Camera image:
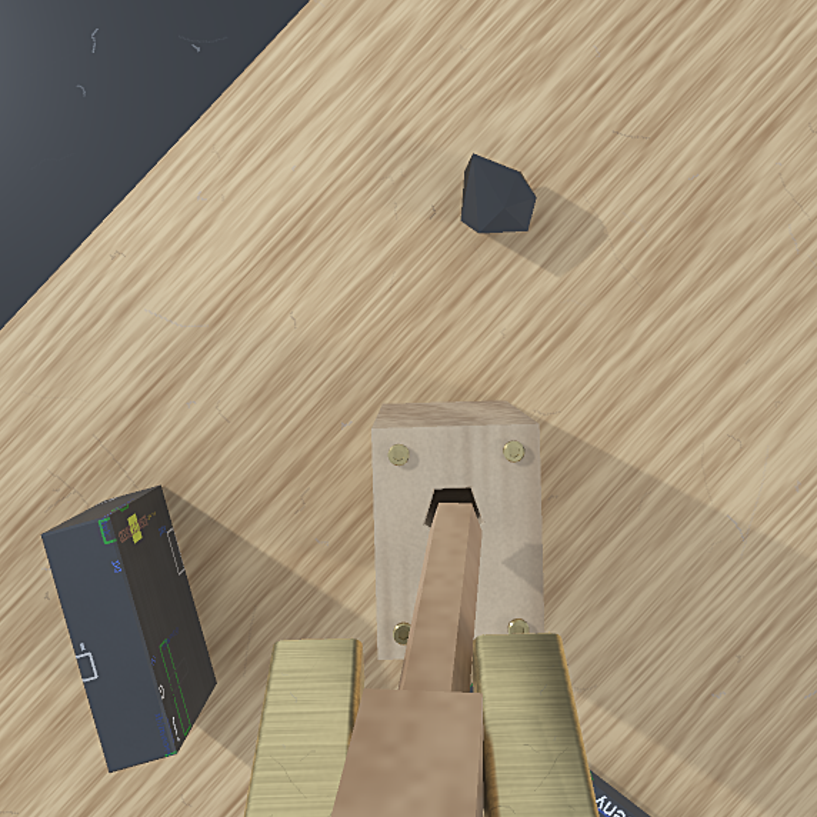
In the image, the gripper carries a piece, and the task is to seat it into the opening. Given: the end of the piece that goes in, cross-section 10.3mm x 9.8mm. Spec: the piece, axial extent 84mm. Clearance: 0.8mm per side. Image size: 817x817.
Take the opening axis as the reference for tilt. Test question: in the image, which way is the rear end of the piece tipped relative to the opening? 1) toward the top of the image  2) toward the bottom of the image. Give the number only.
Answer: 2
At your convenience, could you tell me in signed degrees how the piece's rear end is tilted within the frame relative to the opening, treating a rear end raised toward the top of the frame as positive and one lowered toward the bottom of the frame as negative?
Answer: -16°
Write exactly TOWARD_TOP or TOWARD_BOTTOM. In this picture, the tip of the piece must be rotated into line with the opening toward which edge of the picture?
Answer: TOWARD_BOTTOM
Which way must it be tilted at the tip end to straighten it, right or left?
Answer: left
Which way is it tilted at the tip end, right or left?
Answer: right
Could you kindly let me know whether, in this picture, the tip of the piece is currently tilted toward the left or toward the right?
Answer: The tip is tilted toward the right.
